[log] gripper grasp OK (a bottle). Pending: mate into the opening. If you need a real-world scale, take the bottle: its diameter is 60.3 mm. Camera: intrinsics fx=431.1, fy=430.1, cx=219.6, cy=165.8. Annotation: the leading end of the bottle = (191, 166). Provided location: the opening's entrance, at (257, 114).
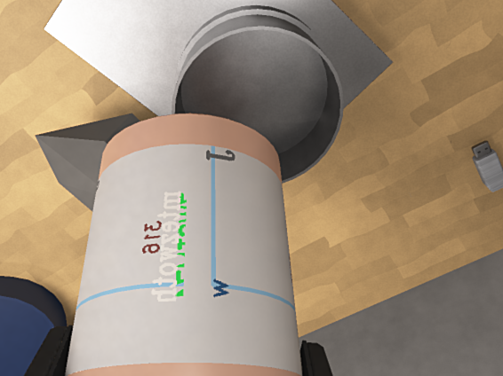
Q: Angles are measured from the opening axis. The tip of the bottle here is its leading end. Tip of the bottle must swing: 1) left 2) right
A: 2
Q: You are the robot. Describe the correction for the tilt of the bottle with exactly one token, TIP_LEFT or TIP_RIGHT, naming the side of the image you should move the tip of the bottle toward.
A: TIP_RIGHT
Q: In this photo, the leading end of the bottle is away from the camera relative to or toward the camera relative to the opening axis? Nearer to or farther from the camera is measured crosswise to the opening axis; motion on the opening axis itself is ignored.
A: away
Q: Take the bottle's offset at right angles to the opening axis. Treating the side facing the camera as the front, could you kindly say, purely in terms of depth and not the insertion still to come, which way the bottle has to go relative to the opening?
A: Toward the front
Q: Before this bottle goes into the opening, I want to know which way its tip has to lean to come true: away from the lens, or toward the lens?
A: Away from the lens
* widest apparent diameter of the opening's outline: 166 px
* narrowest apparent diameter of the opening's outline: 154 px
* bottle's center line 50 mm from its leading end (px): (187, 313)
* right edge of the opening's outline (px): (339, 115)
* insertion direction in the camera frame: [0.02, -0.47, 0.88]
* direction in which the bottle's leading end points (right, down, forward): [-0.01, -0.83, 0.55]
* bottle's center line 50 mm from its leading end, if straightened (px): (176, 262)
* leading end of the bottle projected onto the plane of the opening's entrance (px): (196, 140)
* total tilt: 28.5 degrees
